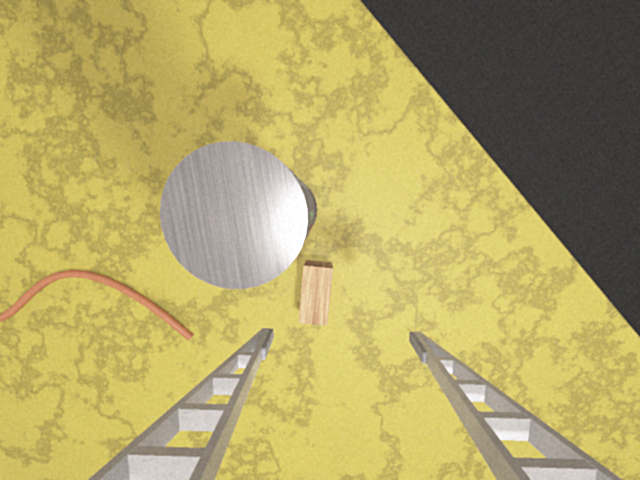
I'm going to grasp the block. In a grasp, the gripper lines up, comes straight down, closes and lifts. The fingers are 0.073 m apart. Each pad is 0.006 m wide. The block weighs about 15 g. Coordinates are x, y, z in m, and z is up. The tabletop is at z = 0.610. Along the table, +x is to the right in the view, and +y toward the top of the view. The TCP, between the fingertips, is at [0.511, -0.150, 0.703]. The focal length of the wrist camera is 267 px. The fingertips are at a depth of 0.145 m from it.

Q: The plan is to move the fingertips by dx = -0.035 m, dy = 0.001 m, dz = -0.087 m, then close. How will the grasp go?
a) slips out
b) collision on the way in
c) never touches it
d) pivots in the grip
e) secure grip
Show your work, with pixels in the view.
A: Open fingertips: [253, 283] and [337, 284]
Their height above the table: 0.005 m
Way in: clear.
The fingers overlap it by 0.018 m from their tips.
Width at the pads: 0.024 m
Once gripped, the pads press on it about 5° from head-on.
Weight: about 15 g
Center of mass: [316, 291], 0.004 m horizontally from the middle of where it's gripped
The pads can hold that.
Answer: e

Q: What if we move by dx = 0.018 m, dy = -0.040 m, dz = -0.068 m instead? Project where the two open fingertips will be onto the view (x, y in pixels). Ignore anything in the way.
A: [313, 338] and [403, 340]

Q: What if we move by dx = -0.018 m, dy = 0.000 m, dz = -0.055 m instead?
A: [264, 297] and [361, 299]

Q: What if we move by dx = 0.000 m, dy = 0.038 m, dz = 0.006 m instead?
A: [269, 266] and [415, 269]

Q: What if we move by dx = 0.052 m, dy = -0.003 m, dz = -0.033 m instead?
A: [361, 314] and [472, 316]
